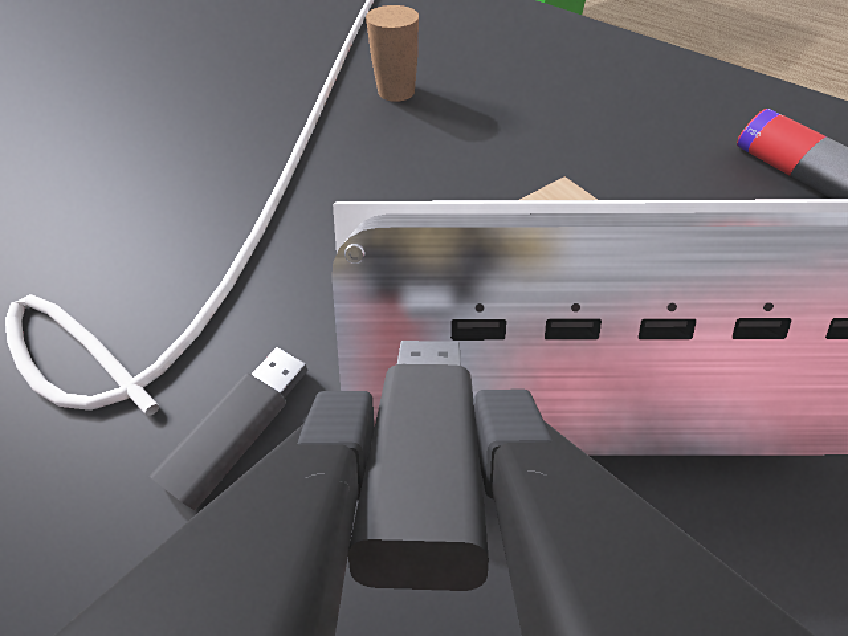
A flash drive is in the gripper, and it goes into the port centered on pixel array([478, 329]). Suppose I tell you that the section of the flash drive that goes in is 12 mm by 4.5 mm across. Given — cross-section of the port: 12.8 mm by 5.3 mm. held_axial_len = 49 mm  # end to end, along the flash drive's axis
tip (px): (430, 350)
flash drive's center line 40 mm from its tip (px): (421, 503)
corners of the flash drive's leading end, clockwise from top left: (401, 340), (459, 340), (459, 359), (401, 359)
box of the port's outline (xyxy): [450, 319, 506, 340]
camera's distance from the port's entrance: 10.5 cm
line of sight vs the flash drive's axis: 29.1 deg
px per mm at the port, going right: 4.3
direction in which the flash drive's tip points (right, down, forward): [0.04, -0.42, 0.91]
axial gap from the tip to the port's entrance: 11.6 mm
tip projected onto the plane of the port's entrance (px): (429, 328)
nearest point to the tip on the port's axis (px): (484, 351)
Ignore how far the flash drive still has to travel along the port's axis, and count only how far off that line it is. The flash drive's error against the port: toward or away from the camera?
Toward
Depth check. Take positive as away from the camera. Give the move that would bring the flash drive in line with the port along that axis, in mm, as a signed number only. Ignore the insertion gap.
+2.2
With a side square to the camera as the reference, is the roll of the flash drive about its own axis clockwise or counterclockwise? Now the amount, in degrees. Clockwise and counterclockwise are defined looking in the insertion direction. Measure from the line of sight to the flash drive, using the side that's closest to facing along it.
counterclockwise, 2.8 deg
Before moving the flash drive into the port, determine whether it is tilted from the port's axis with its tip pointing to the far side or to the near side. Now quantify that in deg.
near side, 3.6 deg
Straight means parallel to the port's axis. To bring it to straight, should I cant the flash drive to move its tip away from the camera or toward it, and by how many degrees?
Tip away from the camera, 3.6°
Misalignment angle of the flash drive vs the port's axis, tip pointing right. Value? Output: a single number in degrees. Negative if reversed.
+2.9
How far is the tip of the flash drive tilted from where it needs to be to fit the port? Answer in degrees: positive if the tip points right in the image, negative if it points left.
+2.9°
